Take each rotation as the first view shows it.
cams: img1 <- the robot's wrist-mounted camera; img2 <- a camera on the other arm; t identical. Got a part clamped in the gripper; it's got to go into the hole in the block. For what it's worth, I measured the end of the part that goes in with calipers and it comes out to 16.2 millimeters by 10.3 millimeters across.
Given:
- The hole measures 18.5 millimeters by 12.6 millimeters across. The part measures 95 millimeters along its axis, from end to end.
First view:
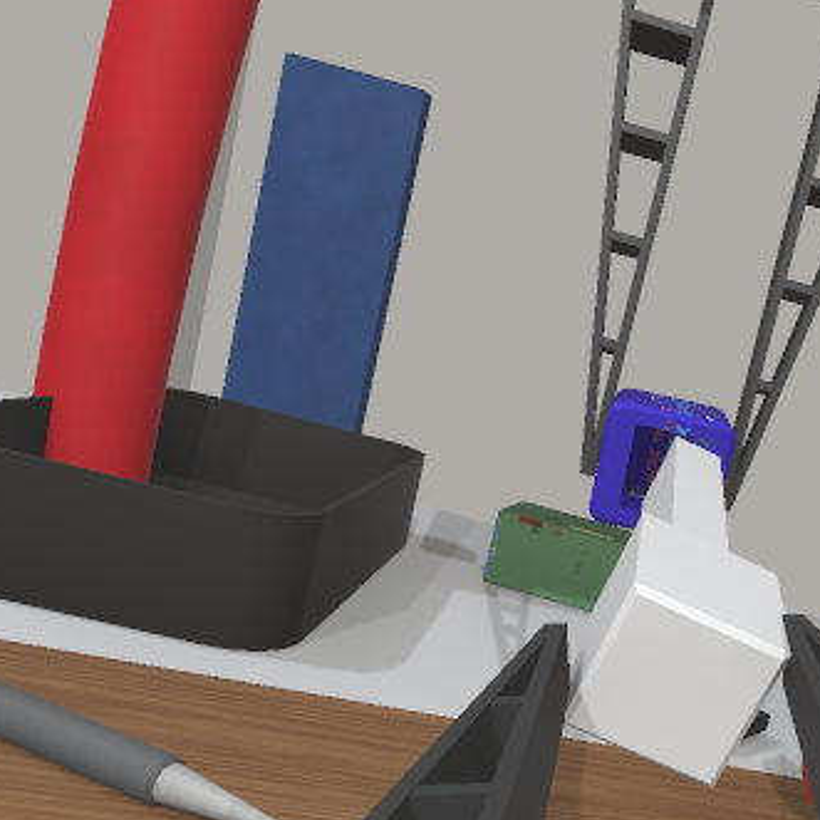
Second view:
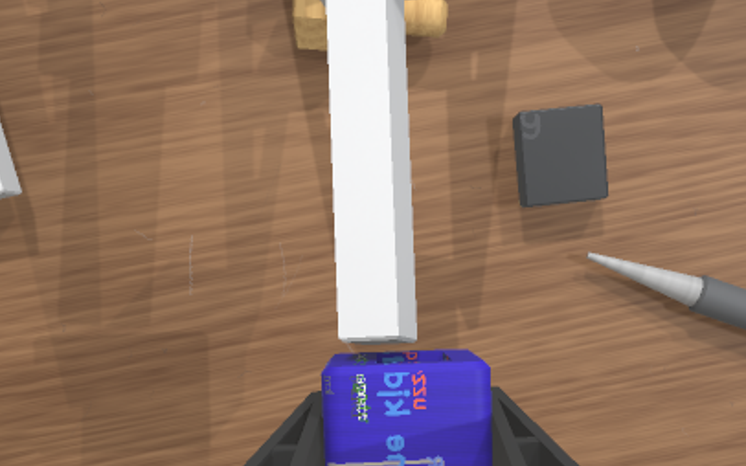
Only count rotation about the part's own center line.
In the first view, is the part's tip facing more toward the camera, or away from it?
Away
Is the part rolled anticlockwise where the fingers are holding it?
No
